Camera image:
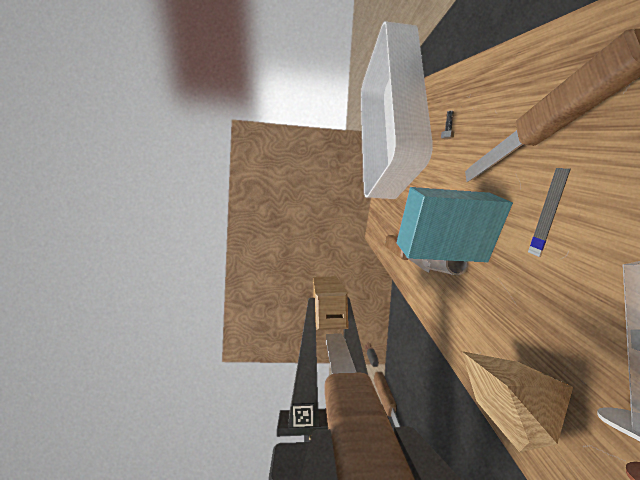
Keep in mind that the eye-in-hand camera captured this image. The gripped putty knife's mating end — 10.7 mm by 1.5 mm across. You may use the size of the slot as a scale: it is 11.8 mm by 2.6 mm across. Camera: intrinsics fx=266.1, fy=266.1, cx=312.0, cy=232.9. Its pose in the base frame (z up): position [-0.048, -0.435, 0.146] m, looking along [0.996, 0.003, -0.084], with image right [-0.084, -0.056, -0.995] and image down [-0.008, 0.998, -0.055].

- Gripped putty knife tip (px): (333, 334)
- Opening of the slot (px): (334, 316)
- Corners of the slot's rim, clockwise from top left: (326, 314), (342, 314), (343, 317), (326, 318)
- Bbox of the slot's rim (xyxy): [326, 314, 343, 318]
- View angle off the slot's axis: 18°
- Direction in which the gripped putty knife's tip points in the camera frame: [-0.02, 0.00, 1.00]
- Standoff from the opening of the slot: 29 mm
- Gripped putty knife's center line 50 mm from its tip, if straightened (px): (345, 379)
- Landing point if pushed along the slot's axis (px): (329, 318)

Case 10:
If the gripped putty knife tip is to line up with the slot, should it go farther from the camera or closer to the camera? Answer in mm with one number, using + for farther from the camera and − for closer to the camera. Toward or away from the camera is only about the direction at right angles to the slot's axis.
-1

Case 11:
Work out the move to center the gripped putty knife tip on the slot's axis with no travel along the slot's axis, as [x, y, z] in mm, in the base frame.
[-0.2, -2.0, -3.6]

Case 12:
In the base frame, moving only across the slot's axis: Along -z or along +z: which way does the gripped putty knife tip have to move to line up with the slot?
-z

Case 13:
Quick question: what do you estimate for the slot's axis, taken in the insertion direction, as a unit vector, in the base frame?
[1.00, 0.00, -0.06]

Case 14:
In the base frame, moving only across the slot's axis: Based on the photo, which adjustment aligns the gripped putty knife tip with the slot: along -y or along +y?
-y

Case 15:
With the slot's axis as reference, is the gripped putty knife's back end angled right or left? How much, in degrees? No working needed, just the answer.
0°

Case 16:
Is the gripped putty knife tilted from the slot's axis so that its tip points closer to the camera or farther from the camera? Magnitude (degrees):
0°
